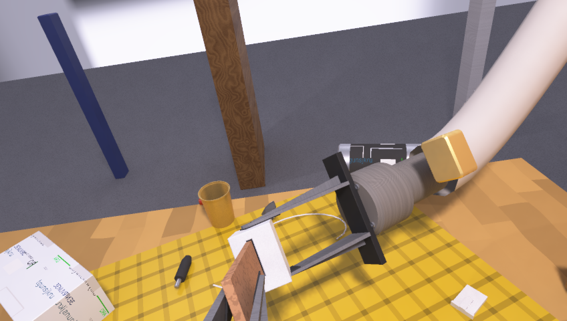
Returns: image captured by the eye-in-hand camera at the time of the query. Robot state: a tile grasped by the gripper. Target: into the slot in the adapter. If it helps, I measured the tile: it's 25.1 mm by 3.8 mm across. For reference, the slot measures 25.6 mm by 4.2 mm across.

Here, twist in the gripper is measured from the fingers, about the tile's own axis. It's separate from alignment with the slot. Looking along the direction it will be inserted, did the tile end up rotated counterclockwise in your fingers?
Yes

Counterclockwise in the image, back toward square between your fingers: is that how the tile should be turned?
No
